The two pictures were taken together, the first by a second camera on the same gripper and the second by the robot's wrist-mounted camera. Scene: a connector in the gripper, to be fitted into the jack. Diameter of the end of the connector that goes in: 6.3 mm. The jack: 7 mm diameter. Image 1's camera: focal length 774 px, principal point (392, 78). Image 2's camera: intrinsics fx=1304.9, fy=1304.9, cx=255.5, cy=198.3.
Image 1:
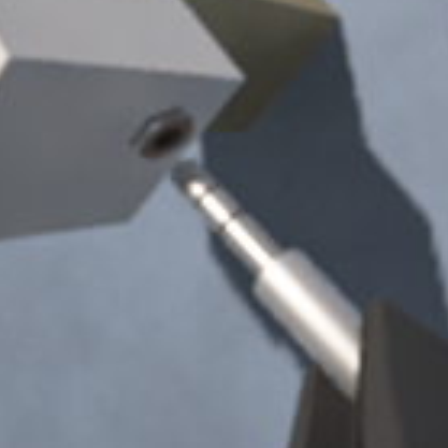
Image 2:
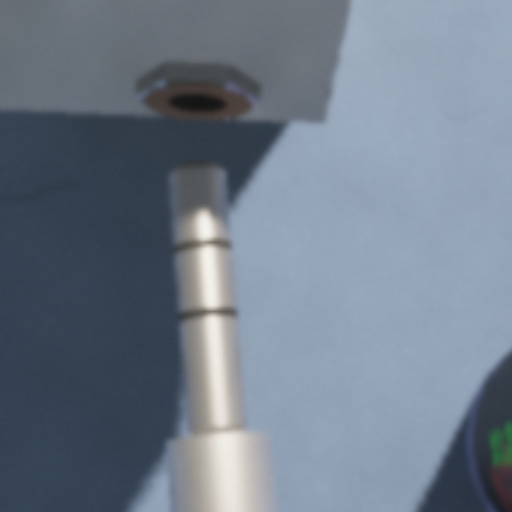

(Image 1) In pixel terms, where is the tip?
(180, 167)
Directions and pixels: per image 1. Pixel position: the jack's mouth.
(167, 138)
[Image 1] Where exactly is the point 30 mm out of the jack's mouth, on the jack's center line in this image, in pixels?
(247, 250)
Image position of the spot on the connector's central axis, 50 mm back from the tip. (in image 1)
(352, 350)
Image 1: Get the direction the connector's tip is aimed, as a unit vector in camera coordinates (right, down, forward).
[-0.71, -0.59, 0.39]
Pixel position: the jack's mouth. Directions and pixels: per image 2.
(197, 103)
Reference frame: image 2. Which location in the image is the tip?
(196, 166)
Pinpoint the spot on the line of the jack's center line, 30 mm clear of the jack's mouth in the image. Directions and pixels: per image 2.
(183, 362)
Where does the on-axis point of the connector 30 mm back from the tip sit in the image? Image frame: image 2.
(217, 437)
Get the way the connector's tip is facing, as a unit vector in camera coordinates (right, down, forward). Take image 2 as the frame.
[-0.09, -0.97, 0.24]
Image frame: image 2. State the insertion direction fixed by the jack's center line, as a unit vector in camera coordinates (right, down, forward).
[0.04, -0.97, 0.26]
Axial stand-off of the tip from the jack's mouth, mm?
8.4 mm
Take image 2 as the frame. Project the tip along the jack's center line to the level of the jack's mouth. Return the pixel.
(200, 95)
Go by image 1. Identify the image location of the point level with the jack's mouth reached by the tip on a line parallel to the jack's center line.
(158, 137)
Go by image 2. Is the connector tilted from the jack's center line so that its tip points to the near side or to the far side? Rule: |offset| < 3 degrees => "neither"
neither
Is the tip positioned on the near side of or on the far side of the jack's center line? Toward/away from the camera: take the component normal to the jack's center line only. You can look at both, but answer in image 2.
near side
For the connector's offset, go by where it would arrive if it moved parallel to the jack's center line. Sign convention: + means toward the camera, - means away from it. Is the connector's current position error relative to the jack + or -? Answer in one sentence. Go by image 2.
The error is +.
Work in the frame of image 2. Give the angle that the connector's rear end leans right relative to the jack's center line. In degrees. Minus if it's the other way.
7
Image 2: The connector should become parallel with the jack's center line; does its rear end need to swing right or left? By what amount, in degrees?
left, 7 degrees
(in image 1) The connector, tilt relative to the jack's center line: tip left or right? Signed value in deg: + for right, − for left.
-6
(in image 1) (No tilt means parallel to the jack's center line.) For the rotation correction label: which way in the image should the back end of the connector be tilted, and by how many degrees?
Left, 6°
